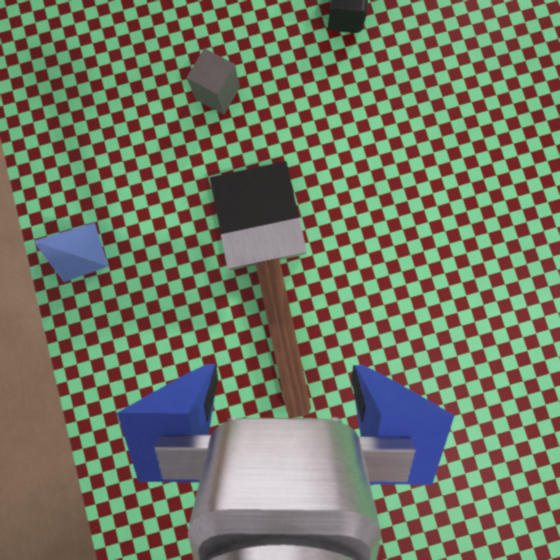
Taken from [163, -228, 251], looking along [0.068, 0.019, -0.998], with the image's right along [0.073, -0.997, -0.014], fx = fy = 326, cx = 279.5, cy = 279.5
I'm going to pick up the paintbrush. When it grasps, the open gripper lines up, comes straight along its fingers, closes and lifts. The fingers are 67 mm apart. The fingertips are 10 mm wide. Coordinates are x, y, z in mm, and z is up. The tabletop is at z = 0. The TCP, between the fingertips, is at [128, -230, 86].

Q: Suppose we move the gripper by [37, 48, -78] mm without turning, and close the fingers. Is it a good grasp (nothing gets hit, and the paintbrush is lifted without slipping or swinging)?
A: No
